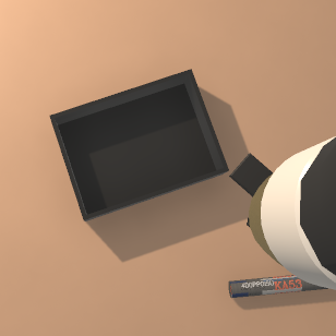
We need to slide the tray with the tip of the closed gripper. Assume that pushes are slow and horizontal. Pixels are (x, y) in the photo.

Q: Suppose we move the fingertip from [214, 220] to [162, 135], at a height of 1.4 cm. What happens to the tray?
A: It slides, and turns counterclockwise by about 35° (seen from above).
